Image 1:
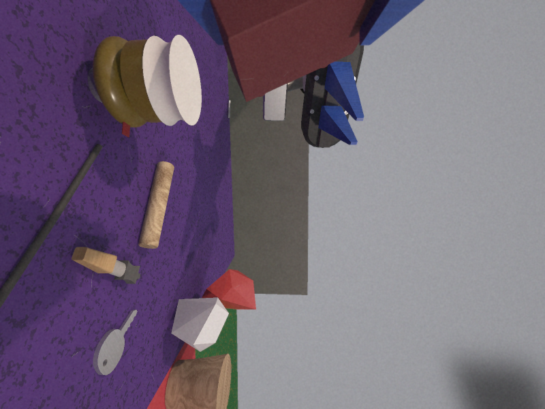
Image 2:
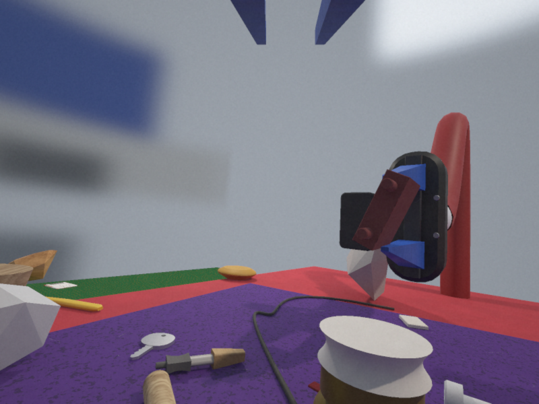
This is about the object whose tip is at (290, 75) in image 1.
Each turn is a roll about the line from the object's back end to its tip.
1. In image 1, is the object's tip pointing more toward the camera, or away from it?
Away
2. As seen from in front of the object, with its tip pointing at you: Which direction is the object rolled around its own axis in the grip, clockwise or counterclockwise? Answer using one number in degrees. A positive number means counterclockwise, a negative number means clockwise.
-24.3
